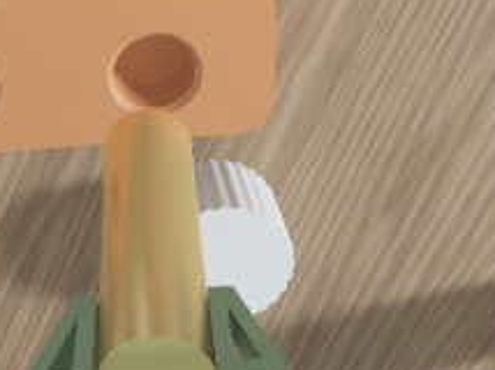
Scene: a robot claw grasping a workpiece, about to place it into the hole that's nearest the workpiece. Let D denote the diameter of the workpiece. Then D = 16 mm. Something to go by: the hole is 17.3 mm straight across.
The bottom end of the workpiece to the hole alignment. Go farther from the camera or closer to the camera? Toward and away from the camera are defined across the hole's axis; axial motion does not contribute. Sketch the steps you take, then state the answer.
Tip at [148, 146], hole at [155, 75]
Gap along the axis ≈ 21.9 mm
Pushed straight in, it lands at [136, 87]
Its miss has a component of 8.1 px farther from the camera
Scale that way ≈ 4.21 px/mm
Offset = 8.1 / 4.21 = 1.9 mm
Final answer: Closer
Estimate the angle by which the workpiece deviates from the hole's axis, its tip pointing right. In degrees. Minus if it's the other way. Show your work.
Tip at [148, 146]
50 mm back along its center line: [155, 354]
If it were straight, that would be at [188, 352]
The difference has a component of 32.5 px left
At about 7.31 px/mm, that's 32.5 / 7.31 = 4.4 mm
Its rear end leans asin(4.4 / 50) = 5° that way, so its tip points right
Final answer: 5
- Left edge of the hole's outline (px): [114, 83]
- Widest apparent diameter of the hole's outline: 83 px
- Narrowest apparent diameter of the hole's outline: 72 px
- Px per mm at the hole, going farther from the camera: 4.2
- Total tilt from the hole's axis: 5 degrees
